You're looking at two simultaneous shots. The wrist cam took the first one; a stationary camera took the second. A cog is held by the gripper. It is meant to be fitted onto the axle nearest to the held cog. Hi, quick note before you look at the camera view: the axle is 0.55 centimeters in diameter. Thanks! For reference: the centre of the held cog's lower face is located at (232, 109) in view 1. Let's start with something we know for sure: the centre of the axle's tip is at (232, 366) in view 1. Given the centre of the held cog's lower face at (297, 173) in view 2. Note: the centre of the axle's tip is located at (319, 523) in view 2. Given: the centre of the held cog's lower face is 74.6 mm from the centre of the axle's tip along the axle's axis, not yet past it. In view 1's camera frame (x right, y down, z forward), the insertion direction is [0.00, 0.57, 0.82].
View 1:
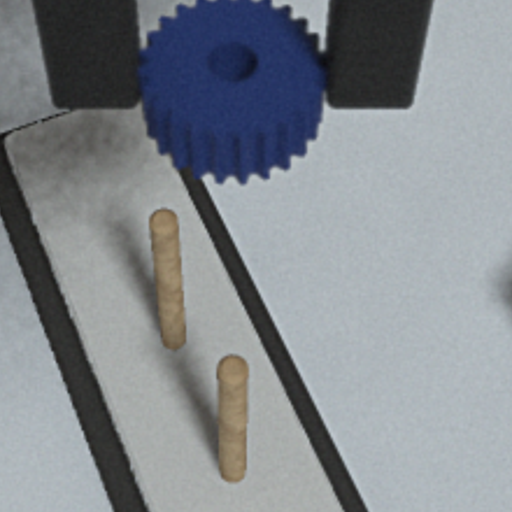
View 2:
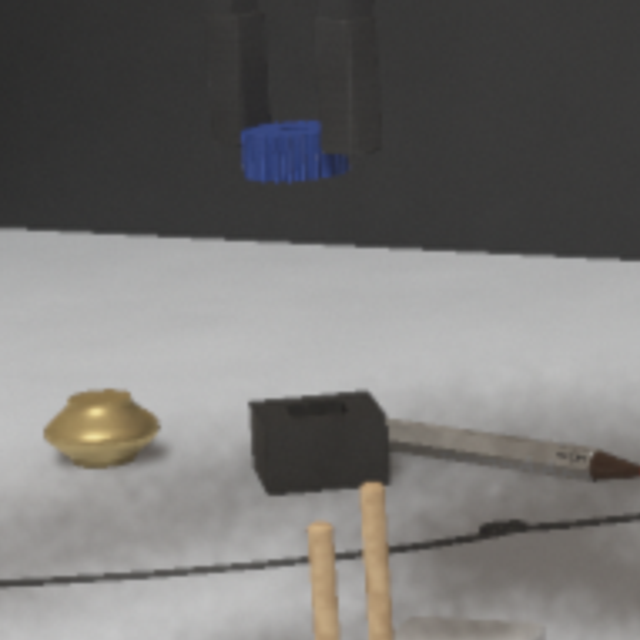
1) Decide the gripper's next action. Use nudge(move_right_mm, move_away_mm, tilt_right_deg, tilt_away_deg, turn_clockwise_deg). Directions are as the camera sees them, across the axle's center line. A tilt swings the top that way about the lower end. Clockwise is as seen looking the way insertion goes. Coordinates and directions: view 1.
nudge(0.0, 0.0, 0, 0, 0)
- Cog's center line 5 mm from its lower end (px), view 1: (232, 84)
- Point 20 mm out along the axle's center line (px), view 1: (232, 313)
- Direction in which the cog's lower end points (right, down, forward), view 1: [0.00, 0.57, 0.82]
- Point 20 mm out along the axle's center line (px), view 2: (313, 431)
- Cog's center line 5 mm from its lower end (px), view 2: (295, 149)
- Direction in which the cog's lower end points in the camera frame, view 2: [0.07, 0.98, 0.20]
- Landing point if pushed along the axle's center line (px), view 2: (319, 523)
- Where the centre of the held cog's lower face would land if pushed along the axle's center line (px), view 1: (232, 366)
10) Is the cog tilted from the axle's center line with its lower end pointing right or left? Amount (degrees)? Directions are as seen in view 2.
0°
